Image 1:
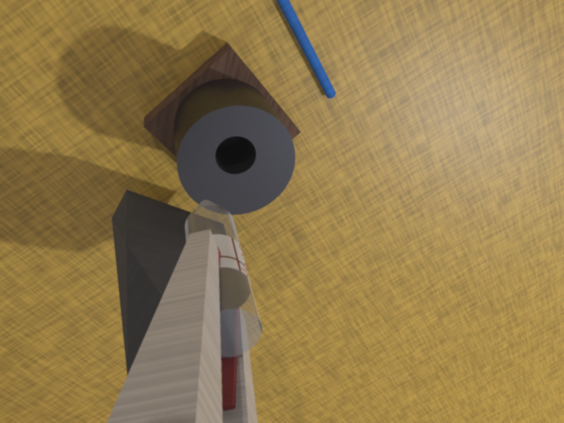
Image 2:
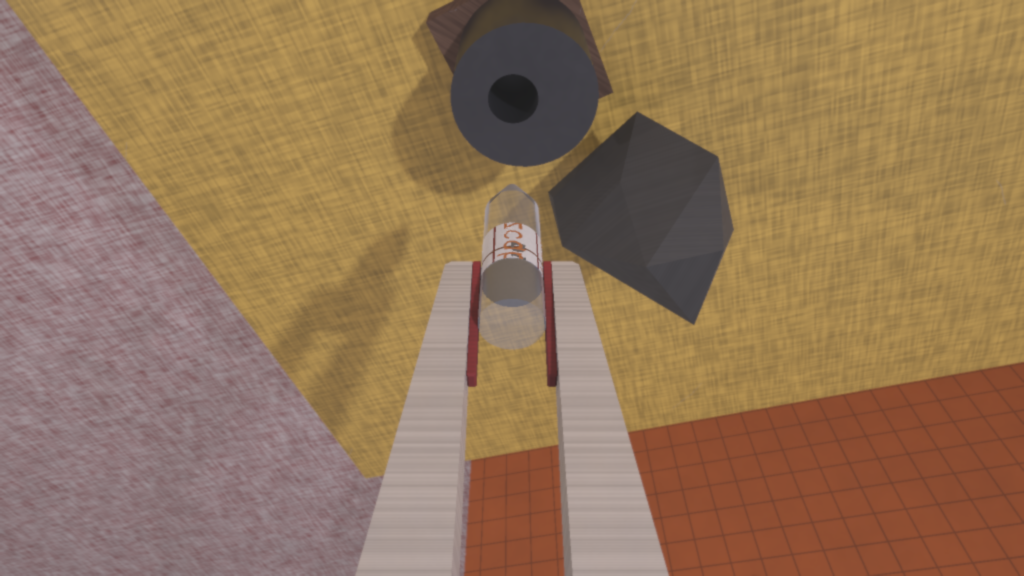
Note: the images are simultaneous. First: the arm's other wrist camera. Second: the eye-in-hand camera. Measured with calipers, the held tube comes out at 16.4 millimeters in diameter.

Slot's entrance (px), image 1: (235, 155)
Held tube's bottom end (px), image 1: (205, 204)
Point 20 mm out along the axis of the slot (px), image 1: (243, 176)
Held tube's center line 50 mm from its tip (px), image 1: (222, 295)
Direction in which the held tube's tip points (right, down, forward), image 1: [-0.23, -0.50, 0.83]
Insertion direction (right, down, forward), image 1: [-0.23, -0.50, 0.83]
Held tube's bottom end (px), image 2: (512, 189)
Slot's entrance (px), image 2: (513, 99)
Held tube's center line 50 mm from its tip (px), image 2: (512, 287)
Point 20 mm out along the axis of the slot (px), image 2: (513, 123)
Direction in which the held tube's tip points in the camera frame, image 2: [0.00, -0.63, 0.78]
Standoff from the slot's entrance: 33.2 mm
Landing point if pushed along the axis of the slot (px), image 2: (512, 143)
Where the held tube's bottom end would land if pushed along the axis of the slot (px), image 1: (198, 166)
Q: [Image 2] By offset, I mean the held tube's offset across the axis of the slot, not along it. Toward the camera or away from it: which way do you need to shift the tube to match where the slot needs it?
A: Toward
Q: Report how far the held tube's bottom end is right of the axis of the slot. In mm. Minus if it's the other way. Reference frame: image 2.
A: -0.4
